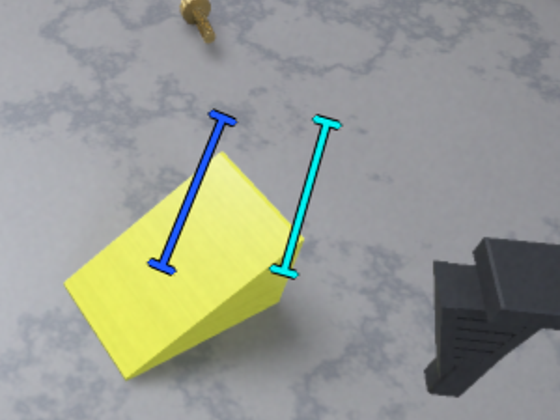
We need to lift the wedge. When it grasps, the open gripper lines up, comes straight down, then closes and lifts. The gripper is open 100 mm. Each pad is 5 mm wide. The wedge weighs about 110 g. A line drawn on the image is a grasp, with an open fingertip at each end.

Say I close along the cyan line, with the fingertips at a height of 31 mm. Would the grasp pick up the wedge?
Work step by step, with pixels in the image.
Open fingertips: [283, 271] and [327, 122]
Way in: a finger hits the wedge at [284, 253].
Answer: No
